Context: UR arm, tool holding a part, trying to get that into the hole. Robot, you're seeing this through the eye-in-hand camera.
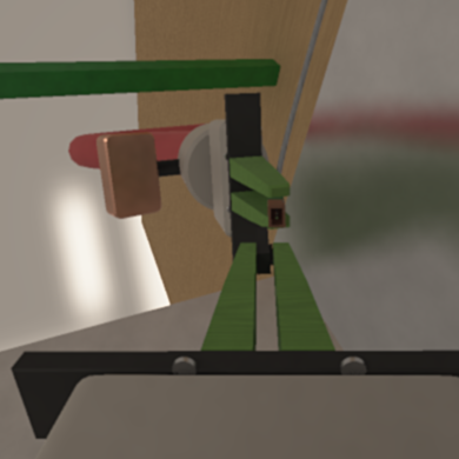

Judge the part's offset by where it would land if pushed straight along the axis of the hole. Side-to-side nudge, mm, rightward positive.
6.2 mm

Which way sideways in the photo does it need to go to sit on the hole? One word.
right

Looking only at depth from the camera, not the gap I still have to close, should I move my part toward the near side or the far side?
Toward the near side.

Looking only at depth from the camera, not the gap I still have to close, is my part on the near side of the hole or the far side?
It's on the far side.

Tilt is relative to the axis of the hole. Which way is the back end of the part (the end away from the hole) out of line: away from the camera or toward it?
Away from the camera
